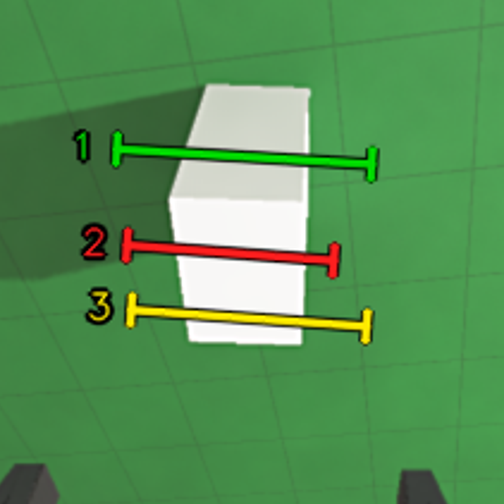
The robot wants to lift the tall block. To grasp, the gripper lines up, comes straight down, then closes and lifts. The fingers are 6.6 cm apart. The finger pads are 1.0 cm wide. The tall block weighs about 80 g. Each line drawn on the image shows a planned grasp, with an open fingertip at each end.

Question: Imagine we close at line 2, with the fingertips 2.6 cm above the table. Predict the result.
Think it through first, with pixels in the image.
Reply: Open fingertips: (127, 245) and (333, 260)
Way in: clear.
The fingers overlap it by 4.3 cm from their tips.
Width at the pads: 3.0 cm
Once gripped, the pads press on it head-on.
Weight: about 80 g
Center of mass: (252, 209), 2.0 cm horizontally from the middle of where it's gripped
The pads can hold that.
Answer: It's held firmly, and lifts cleanly.
